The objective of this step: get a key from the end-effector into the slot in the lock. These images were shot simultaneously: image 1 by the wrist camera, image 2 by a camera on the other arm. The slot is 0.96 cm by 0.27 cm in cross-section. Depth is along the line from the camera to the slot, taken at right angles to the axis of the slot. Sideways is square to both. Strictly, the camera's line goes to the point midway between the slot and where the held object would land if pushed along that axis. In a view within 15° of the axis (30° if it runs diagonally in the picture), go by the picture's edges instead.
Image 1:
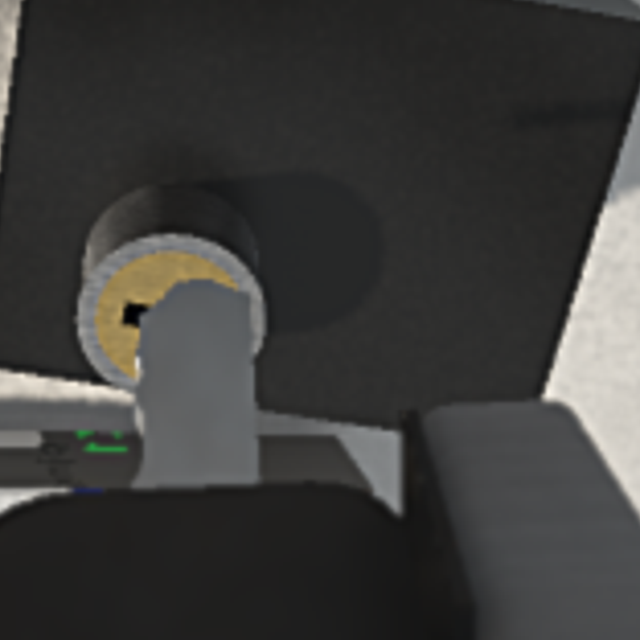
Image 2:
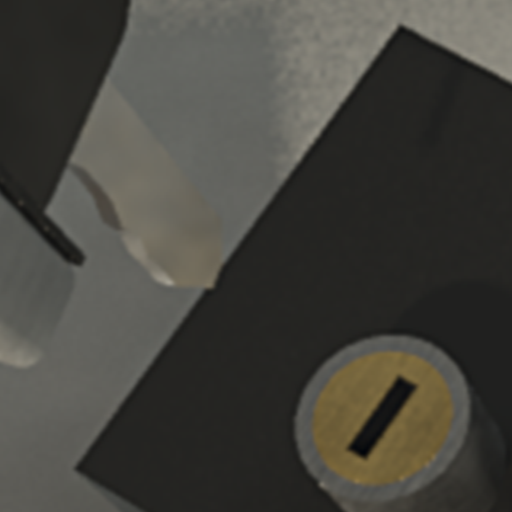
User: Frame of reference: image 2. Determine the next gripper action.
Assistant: Roll the key 14 degrees clockwise, as seen from its back end. Shift the key 4.4 mm right and 12.3 mm closer to the camera. Then guide it straight in.
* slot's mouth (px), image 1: x=171, y=320
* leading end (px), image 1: x=194, y=290
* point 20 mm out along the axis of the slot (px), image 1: x=170, y=429
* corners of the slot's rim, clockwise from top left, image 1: x=125, y=300, x=221, y=316, x=216, y=340, x=120, y=324
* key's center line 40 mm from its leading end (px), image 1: x=187, y=619
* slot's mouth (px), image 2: x=382, y=417
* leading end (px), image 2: x=207, y=273
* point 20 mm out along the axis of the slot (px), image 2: x=312, y=328
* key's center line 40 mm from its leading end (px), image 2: x=13, y=47
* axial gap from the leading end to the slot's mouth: 19.6 mm
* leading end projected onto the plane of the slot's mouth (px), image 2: x=283, y=363
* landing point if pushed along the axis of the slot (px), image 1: x=192, y=199
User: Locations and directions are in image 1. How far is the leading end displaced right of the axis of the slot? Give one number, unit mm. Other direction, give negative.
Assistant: 2.1
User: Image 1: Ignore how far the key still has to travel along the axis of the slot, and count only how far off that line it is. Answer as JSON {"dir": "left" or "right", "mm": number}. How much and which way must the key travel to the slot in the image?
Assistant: {"dir": "left", "mm": 2.1}
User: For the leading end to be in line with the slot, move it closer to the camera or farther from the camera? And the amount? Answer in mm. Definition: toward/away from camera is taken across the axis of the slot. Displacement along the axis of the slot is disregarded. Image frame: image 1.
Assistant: farther, 12.9 mm
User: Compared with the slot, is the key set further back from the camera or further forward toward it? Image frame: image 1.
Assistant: Further forward
